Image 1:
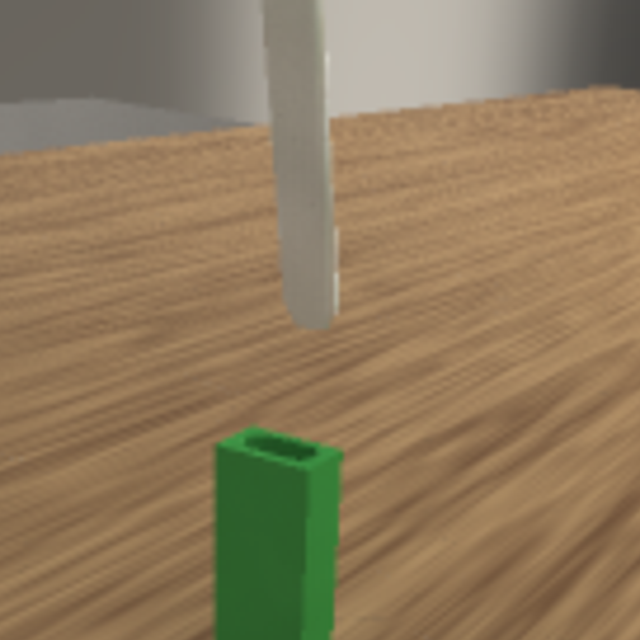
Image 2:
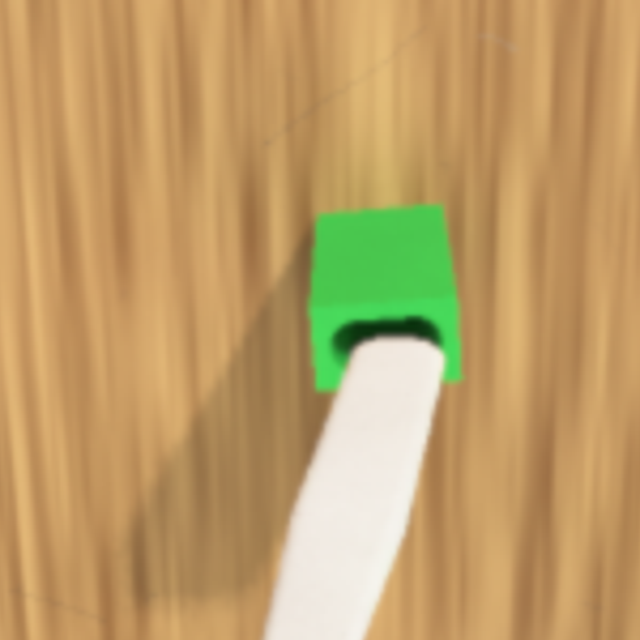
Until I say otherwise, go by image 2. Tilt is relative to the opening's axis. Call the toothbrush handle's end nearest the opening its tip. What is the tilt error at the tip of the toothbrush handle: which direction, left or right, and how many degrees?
Right, 7°
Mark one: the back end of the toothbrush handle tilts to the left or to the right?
left
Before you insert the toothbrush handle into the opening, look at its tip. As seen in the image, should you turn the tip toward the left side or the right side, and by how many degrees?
The left side, 7 degrees
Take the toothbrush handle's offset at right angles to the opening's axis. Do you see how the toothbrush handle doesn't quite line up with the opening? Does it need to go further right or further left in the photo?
It needs to go further left.
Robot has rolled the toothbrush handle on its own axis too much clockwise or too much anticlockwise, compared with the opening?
clockwise
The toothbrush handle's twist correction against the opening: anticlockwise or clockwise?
The twist correction is anticlockwise.
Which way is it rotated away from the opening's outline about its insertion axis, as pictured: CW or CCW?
CW
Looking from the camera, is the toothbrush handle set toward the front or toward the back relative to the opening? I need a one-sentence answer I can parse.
It is set toward the front.
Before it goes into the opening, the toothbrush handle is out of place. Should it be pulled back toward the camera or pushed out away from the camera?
Pushed out
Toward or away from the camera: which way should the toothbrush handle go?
Away from the camera
